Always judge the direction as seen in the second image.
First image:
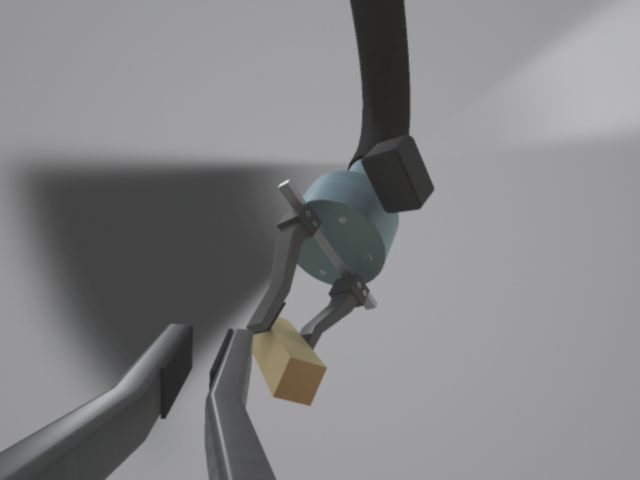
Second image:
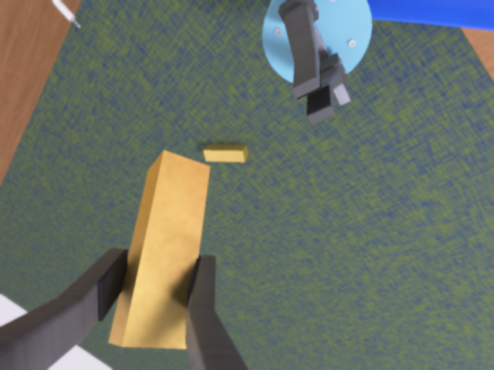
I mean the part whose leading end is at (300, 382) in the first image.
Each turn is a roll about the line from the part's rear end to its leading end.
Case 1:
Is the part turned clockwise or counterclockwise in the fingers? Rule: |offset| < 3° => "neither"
Clockwise
